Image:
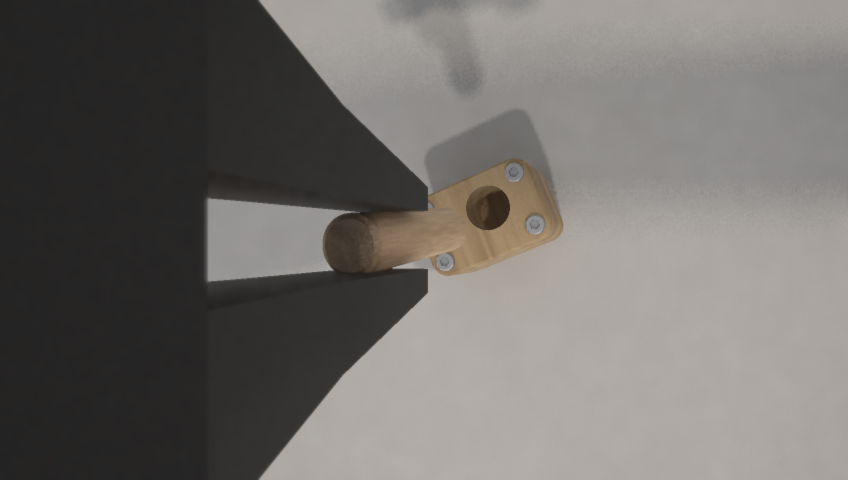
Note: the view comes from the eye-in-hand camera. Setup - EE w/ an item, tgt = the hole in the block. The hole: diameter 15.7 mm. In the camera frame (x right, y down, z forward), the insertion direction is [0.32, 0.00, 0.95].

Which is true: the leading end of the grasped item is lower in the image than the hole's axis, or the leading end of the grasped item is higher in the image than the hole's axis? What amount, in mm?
8.6 mm lower

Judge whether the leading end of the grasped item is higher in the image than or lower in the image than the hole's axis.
Lower

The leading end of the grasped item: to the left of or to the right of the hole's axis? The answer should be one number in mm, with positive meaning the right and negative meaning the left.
0.4

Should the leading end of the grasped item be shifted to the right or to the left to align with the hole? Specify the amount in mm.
0.4 mm left

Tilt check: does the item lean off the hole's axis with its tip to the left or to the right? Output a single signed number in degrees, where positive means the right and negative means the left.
-0.1

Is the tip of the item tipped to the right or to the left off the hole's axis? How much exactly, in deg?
0.1° left

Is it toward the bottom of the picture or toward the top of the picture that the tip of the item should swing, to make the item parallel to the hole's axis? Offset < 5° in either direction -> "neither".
neither

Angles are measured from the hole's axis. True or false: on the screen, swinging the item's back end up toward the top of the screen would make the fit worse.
False
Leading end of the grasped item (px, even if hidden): [446, 229]
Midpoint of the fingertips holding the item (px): [394, 240]
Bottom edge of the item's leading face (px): [447, 247]
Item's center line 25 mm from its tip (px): [417, 234]
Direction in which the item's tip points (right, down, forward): [0.31, -0.06, 0.95]

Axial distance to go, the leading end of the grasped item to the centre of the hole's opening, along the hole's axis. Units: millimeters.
Hard to tell when looking along the axis: probably 35 to 60 mm. A side view would help.
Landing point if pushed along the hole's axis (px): [488, 232]
